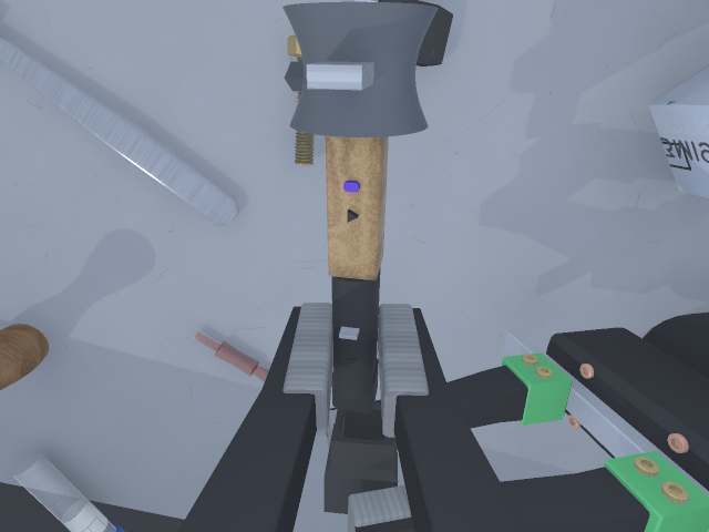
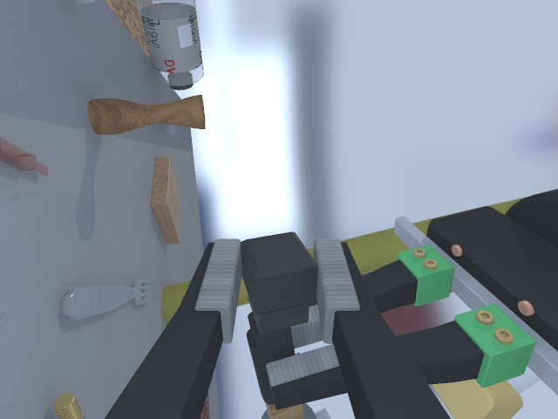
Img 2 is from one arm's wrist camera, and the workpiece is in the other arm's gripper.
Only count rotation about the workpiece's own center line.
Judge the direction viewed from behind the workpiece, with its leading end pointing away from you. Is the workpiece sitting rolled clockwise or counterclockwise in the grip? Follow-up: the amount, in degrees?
10 degrees clockwise
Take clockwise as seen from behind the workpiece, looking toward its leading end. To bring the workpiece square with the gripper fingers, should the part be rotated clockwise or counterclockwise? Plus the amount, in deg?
10 degrees counterclockwise
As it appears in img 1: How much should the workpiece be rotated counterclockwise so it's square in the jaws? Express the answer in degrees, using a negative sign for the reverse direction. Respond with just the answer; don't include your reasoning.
+10
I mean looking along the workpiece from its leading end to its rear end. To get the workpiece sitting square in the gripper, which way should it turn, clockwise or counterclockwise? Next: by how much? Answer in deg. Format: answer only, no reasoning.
10 degrees clockwise
